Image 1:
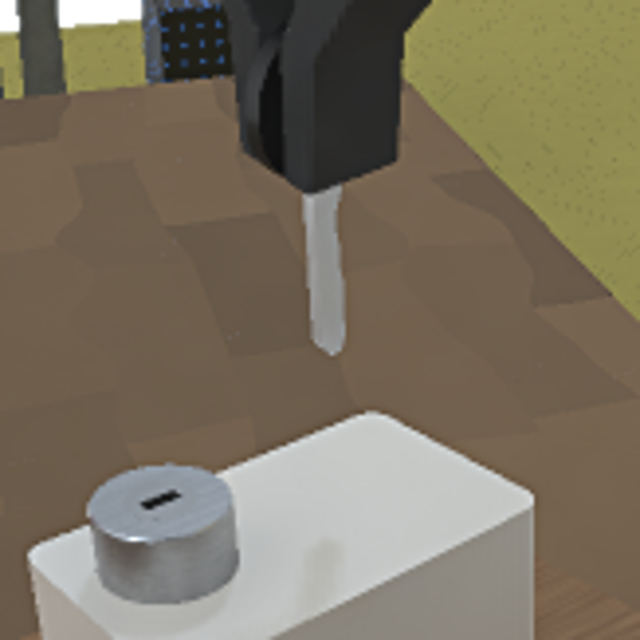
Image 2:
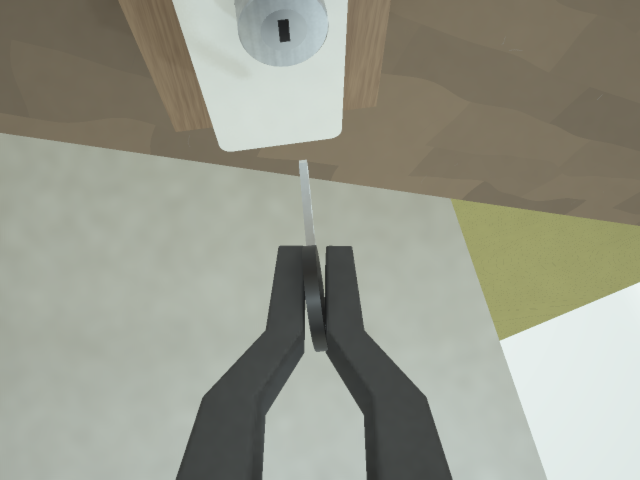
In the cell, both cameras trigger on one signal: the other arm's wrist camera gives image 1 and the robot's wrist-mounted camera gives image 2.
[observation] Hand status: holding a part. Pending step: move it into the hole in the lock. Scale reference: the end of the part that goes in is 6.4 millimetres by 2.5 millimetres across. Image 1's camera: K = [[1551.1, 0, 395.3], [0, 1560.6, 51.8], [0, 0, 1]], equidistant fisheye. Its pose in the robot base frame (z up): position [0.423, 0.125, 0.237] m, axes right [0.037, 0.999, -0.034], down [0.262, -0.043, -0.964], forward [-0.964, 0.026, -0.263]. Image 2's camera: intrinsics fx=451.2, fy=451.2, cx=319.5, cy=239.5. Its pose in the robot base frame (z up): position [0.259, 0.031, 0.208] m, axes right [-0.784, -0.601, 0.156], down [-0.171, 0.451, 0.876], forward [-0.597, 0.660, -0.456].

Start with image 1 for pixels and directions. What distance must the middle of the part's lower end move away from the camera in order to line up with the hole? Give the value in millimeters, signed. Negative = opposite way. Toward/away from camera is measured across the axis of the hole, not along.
-21.6

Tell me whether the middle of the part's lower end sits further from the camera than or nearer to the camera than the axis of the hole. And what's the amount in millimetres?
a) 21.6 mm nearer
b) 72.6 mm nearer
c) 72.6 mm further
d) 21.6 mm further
d
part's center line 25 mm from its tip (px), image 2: (309, 227)
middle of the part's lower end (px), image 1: (331, 350)
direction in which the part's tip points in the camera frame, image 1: [0.03, 0.94, 0.34]
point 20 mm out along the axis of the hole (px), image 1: (148, 392)

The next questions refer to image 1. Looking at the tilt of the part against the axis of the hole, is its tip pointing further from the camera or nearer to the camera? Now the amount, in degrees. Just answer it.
further, 5 degrees

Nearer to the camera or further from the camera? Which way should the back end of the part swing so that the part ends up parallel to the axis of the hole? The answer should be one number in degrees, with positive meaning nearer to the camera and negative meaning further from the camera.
-5
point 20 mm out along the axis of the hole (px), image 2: (294, 85)

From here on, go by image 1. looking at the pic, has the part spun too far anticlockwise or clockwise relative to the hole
anticlockwise
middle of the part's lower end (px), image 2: (303, 162)
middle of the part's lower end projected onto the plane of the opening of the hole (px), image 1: (335, 423)
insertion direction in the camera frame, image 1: [0.03, 0.96, 0.26]
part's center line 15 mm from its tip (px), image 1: (327, 274)
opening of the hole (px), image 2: (284, 30)

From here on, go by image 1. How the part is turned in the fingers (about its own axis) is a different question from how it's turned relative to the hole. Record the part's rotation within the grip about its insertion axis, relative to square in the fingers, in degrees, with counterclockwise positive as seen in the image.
+6°

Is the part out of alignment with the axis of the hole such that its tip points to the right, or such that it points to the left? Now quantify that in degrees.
0 degrees
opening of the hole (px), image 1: (160, 500)
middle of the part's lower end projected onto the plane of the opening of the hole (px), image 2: (297, 127)

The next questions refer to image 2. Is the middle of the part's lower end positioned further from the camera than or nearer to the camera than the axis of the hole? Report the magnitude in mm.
further, 37.7 mm
